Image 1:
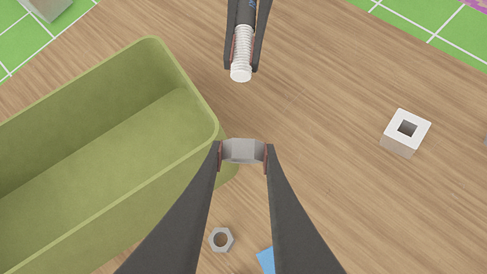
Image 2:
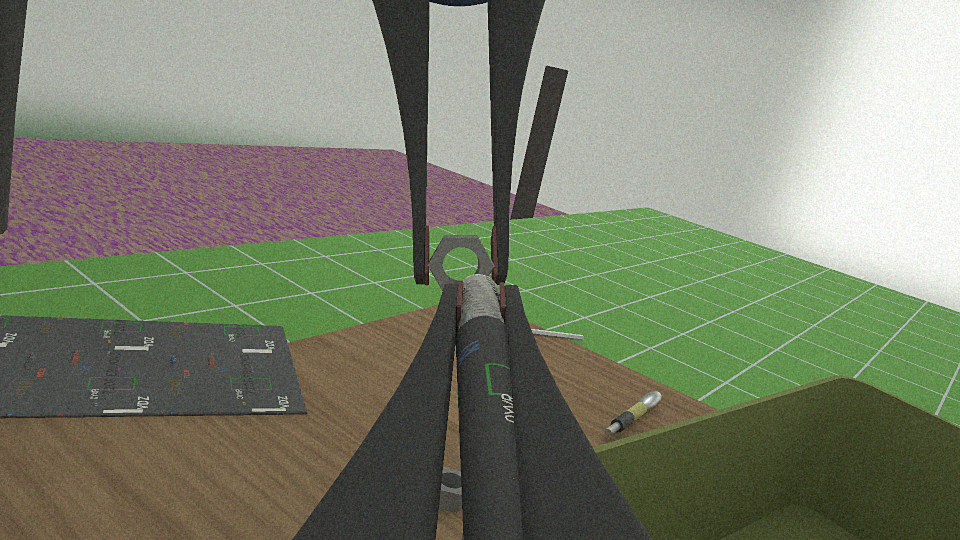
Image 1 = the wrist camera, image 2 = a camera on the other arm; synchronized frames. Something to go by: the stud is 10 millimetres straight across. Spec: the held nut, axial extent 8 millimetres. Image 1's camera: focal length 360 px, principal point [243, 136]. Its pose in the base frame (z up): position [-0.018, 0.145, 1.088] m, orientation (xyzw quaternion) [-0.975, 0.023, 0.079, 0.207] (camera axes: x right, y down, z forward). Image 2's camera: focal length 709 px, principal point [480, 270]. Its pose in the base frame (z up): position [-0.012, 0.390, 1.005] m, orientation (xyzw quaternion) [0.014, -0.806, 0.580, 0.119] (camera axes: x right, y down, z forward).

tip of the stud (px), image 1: [240, 77]
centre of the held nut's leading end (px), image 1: [243, 141]
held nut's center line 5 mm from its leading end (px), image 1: [242, 153]
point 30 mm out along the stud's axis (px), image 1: [236, 136]
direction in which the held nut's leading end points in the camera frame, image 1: [0.05, -0.98, 0.20]
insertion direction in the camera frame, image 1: [0.05, -0.91, 0.40]
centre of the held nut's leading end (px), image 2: [461, 266]
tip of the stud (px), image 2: [477, 293]
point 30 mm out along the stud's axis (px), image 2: [472, 254]
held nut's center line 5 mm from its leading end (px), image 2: [460, 264]
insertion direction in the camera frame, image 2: [0.05, 0.32, -0.95]
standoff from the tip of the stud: 30.7 mm
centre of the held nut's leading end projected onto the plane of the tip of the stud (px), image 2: [464, 307]
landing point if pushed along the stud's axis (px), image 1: [247, 81]

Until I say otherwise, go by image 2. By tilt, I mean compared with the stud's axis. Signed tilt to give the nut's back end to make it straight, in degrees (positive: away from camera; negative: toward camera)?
-12°

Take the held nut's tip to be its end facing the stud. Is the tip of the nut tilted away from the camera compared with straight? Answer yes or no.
no

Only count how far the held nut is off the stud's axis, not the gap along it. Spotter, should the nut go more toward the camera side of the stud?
Yes

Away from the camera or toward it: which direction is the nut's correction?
Toward the camera.

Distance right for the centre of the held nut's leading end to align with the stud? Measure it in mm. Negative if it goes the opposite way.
3.4

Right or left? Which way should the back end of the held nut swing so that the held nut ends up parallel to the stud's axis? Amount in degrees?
2 degrees right

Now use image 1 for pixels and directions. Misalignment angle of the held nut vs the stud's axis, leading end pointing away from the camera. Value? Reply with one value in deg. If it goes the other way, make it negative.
-12

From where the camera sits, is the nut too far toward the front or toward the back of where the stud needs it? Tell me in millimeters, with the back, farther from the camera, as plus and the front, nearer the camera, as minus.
+3.5 mm
